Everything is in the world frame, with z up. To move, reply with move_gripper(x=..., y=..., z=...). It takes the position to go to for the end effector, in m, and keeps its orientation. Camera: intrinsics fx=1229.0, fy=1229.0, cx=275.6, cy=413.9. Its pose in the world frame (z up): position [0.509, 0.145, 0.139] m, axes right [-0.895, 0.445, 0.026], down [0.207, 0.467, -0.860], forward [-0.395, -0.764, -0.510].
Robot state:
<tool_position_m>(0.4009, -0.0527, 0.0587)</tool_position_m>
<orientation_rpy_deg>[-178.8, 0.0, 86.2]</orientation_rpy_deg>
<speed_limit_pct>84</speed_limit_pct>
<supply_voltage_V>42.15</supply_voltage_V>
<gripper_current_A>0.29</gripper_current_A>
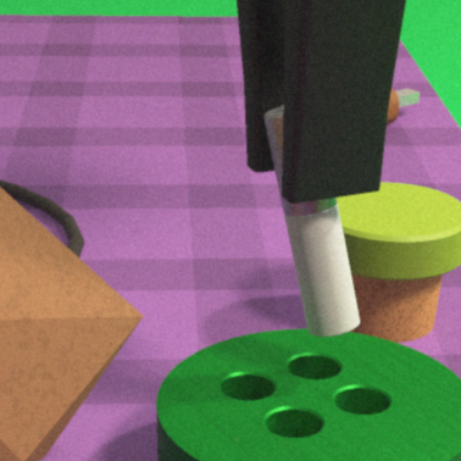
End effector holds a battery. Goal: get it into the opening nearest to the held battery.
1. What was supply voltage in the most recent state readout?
42.15 V
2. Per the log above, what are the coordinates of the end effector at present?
(0.4009, -0.0527, 0.0587)
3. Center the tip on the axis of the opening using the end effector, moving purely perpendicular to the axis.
move_gripper(x=0.4021, y=-0.0581, z=0.0587)
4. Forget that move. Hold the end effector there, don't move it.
move_gripper(x=0.4009, y=-0.0527, z=0.0587)
